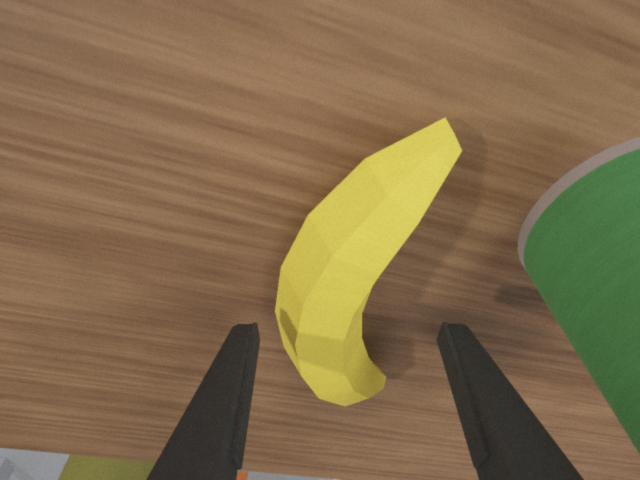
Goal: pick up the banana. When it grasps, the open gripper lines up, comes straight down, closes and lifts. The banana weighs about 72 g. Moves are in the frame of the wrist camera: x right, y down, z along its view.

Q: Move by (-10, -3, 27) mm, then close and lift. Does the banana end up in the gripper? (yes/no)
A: yes

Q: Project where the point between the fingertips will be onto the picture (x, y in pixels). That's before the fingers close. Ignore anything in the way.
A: (317, 305)

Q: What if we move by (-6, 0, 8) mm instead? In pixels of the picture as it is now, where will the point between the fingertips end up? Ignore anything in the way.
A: (329, 325)

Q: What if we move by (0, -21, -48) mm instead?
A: (369, 287)

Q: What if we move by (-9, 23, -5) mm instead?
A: (320, 407)

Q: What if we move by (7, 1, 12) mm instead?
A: (365, 324)
